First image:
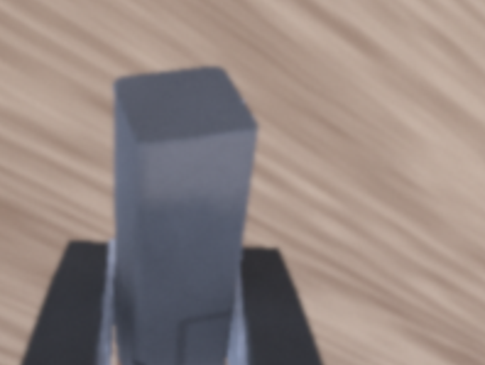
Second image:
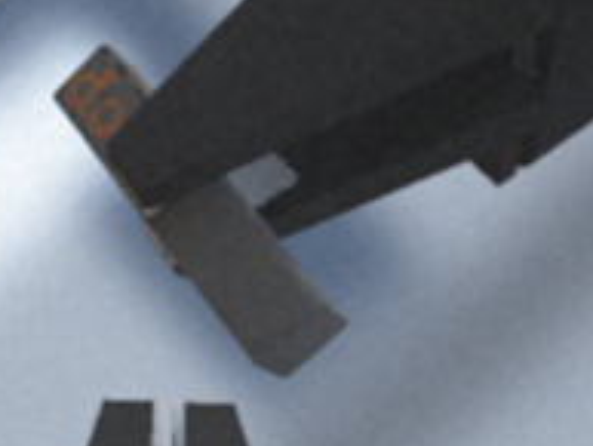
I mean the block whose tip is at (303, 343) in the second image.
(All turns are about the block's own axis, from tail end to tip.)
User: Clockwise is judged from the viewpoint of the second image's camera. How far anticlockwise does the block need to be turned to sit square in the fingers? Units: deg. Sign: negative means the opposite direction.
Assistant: -16
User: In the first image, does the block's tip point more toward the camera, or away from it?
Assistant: toward
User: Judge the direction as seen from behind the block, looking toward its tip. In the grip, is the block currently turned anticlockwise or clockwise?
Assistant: clockwise
